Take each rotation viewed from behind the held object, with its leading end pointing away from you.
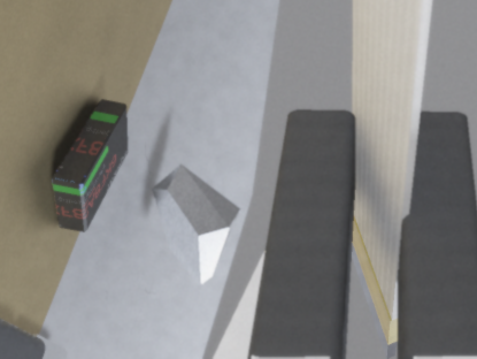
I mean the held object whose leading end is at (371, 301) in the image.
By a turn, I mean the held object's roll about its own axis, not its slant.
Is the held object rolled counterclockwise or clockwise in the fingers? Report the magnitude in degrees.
22° counterclockwise
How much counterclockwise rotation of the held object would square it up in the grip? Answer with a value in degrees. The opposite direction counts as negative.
-22
